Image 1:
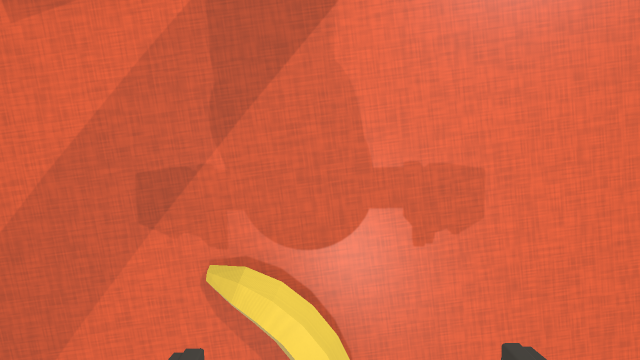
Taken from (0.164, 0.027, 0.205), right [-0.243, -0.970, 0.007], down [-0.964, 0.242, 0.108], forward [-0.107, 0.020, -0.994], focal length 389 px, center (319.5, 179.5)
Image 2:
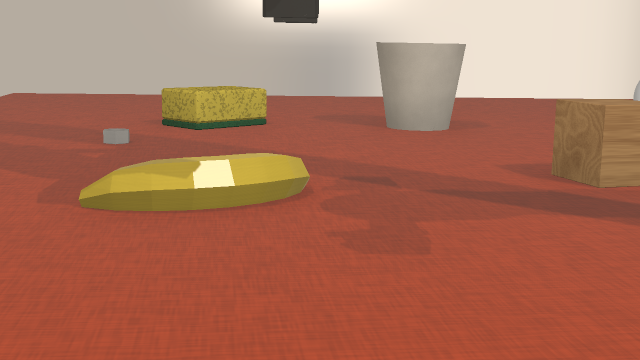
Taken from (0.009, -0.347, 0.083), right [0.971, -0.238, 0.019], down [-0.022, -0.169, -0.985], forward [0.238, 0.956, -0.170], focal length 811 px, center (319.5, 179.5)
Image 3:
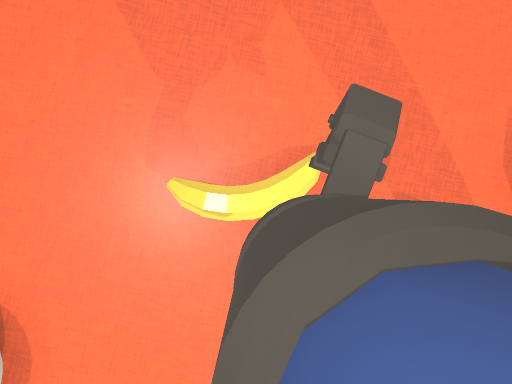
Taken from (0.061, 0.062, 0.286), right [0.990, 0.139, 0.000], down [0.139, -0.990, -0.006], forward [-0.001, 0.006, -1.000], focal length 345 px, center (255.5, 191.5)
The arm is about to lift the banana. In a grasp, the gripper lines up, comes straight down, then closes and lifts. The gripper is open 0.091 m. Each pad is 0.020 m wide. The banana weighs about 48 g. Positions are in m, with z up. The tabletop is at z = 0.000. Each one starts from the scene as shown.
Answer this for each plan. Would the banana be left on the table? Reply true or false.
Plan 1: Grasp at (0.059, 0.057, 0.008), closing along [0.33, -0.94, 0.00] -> false
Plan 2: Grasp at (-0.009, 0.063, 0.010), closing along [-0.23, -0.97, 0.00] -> true
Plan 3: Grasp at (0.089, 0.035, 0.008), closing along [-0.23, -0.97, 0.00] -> true
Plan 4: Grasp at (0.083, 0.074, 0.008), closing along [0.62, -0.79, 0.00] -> false
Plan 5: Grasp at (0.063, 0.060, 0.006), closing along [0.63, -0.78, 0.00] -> false
